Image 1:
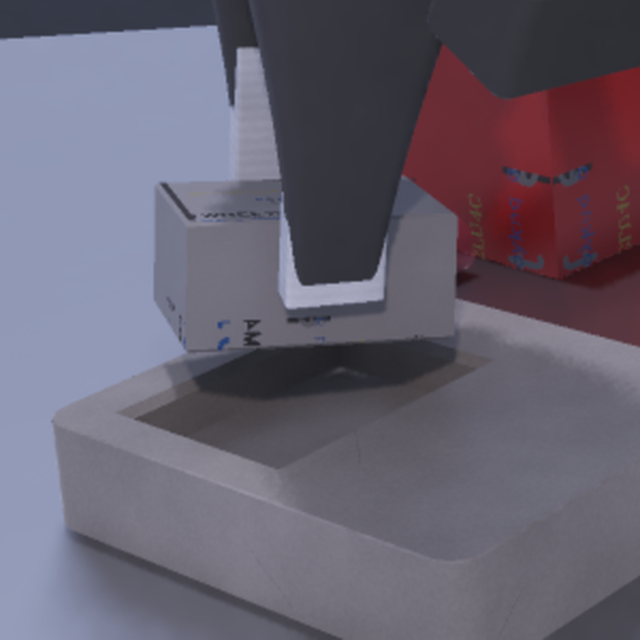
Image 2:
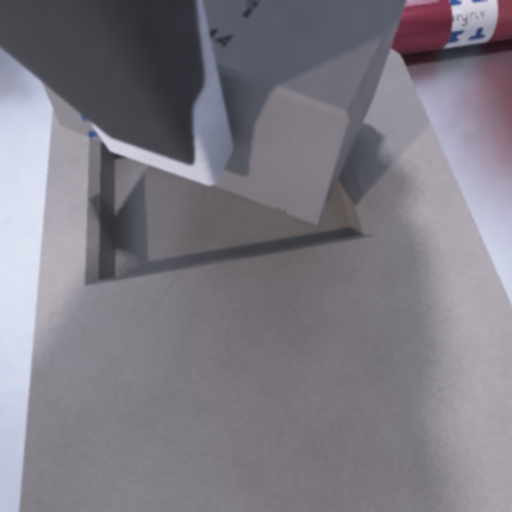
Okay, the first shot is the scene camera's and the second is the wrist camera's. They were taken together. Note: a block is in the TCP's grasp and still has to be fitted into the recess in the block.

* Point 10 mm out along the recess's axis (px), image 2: (212, 140)
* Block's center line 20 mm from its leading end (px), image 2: (230, 18)
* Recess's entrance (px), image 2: (220, 172)
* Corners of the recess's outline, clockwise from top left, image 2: (97, 124), (321, 89), (364, 229), (94, 276)
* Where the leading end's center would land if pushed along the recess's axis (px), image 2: (237, 151)
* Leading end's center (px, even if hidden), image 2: (230, 113)
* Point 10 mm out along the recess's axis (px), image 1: (304, 339)
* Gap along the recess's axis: 11.2 mm
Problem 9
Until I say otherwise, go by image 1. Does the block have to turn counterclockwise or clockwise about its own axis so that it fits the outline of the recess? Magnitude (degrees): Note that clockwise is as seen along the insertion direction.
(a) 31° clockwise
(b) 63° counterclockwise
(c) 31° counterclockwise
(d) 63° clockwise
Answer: c
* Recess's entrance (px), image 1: (308, 386)
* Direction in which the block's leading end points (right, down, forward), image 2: [-0.12, 0.47, 0.87]
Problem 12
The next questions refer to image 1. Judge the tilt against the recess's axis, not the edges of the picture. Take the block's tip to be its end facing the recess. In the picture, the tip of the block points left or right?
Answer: left
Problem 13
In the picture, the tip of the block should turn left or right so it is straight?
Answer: right
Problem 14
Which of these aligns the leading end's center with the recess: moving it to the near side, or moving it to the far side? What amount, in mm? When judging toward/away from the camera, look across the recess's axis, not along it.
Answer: Near side, 7.3 mm
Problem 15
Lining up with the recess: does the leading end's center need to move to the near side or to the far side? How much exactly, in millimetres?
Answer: Near side, 7.3 mm
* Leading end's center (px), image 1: (300, 321)
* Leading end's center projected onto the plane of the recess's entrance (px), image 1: (305, 372)
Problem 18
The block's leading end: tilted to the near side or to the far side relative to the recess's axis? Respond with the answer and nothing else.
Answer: Near side
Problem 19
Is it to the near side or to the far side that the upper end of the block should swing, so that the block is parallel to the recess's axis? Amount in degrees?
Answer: Near side, 7°
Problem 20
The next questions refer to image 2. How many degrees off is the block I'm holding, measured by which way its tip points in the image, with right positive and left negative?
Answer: -9°
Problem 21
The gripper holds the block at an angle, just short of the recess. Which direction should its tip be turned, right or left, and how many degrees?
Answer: Right, 9 degrees
